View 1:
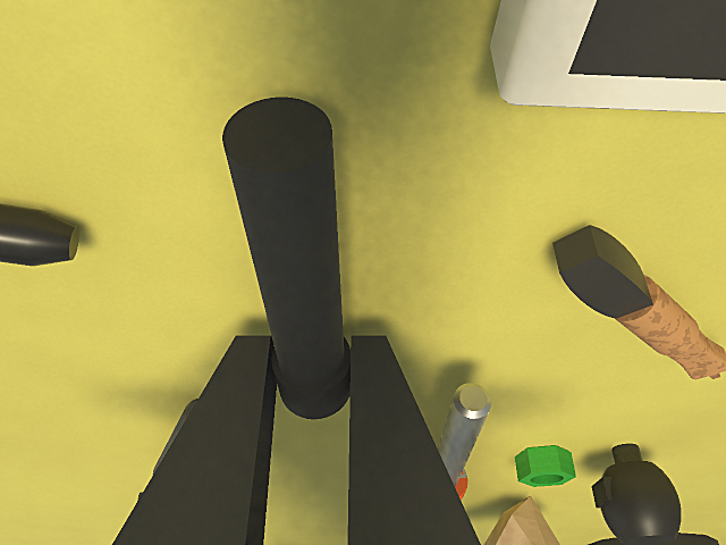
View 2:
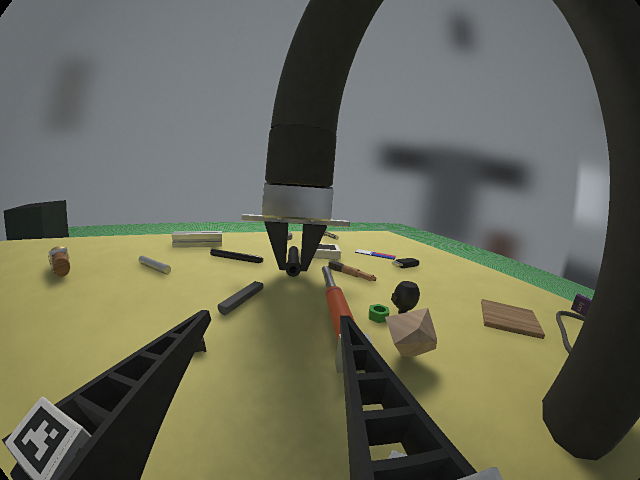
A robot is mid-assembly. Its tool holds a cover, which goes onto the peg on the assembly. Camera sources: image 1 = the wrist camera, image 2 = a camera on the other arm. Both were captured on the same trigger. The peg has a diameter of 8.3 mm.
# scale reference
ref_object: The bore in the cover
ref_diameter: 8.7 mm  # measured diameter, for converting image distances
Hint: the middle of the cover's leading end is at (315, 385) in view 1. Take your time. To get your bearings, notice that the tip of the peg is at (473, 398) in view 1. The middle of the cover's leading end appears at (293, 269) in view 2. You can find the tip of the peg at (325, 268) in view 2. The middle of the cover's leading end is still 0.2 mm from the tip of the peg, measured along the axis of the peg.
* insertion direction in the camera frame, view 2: [0.11, 0.25, -0.96]
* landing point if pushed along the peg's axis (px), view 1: (315, 385)

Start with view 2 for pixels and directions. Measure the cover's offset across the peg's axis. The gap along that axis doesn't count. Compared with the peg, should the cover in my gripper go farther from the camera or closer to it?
It should go farther from the camera.

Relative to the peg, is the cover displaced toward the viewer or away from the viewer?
Toward the viewer
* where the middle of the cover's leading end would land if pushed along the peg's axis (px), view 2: (293, 270)

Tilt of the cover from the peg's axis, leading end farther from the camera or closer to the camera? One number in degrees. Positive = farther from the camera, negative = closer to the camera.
0
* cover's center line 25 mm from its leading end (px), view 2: (293, 262)
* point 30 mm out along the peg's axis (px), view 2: (322, 260)
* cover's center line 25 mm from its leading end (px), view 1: (307, 328)
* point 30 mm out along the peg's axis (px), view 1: (498, 330)

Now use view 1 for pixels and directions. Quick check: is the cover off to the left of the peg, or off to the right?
It's off to the left.

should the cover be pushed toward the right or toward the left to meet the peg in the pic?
toward the right
